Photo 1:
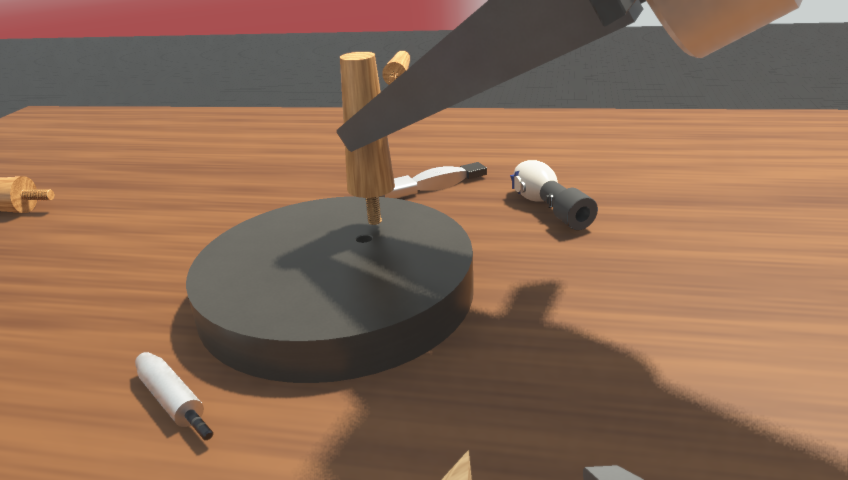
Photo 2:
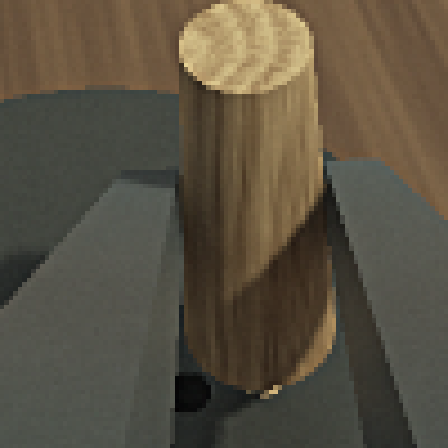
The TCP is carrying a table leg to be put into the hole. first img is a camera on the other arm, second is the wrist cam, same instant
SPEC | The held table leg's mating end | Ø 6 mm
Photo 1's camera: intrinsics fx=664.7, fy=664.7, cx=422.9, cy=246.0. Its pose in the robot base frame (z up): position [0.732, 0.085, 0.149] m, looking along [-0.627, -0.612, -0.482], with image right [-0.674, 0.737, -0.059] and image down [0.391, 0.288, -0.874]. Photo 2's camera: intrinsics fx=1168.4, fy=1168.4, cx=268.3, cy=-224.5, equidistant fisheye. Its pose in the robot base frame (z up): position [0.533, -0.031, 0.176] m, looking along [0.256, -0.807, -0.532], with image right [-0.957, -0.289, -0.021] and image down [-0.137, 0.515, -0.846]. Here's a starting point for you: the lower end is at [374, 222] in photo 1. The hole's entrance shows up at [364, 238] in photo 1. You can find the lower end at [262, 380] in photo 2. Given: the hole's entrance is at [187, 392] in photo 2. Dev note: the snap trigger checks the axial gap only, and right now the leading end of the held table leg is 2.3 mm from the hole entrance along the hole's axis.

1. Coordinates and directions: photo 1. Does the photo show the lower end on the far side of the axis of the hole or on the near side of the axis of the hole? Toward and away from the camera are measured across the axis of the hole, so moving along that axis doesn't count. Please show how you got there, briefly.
Photo 1: lower end at [374, 222], hole at [364, 238]
Photo 2: lower end at [262, 380], hole at [187, 392]
Let g be the gap along the axis, d the offset away from photo 1's camera, and s the offset to the right in photo 1
s ≈ 5.3 mm
In photo 1 it looks 6.6 mm out along the axis: 0.89 g + 0.46 d = 6.6
In photo 2 it looks 11.0 mm across the axis (right is positive): 0.93 d + 0.38 s = 11.0
Solving: g = 2.4 mm, d = 9.7 mm
Final answer: far side
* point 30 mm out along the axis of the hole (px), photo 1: [356, 172]
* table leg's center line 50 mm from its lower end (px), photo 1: [363, 109]
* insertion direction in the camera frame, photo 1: [0.06, 0.87, 0.48]
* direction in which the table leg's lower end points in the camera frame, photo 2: [0.02, 0.85, 0.53]
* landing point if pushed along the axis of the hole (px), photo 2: [263, 387]
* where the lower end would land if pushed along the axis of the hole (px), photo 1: [375, 226]

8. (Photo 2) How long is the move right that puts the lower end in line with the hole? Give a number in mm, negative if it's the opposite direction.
-11.0
